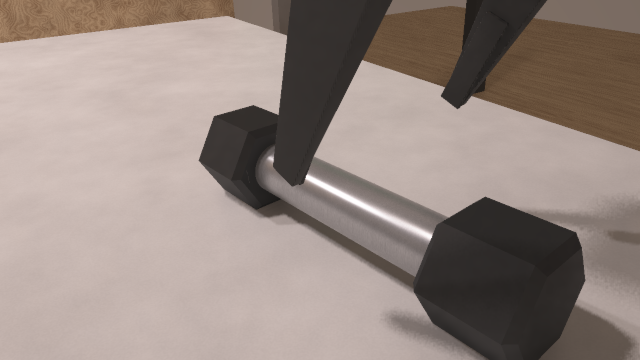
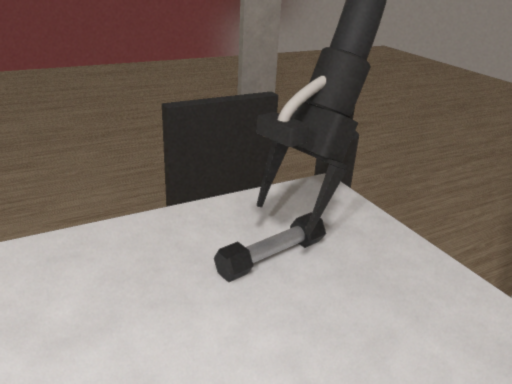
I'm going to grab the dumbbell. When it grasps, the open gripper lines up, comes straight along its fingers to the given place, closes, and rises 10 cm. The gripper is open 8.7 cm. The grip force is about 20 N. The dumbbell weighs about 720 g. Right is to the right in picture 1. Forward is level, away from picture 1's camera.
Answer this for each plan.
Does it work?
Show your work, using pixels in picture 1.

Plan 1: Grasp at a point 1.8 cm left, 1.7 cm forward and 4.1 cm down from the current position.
Open fingertips: (252, 254) and (394, 175)
Their height above the table: 1.4 cm
Way in: clear.
The fingers overlap it by 2.2 cm from their tips.
Width at the pads: 2.4 cm
Once gripped, the pads press on it about 5° from head-on.
Weight: about 720 g
Center of mass: (349, 204)
The pads can hold that.
Answer: Yes
